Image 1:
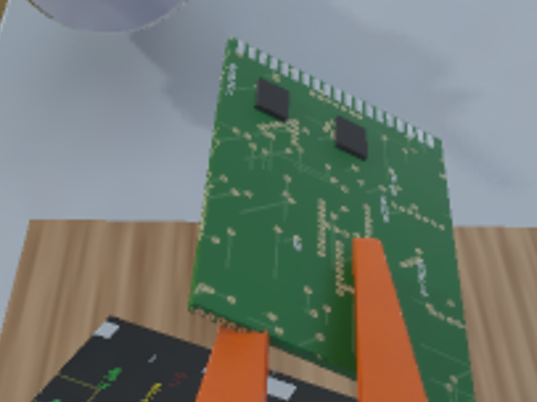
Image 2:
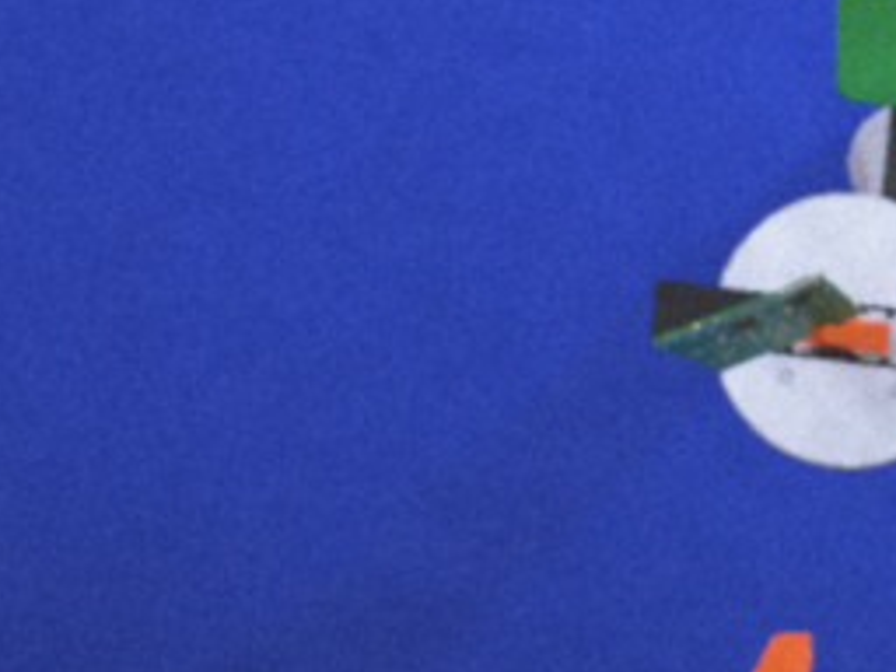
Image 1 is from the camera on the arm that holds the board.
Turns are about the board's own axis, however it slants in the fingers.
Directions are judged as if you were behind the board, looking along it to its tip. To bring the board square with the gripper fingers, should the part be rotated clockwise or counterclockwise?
counterclockwise
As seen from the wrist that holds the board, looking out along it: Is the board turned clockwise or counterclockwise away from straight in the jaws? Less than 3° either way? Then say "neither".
clockwise
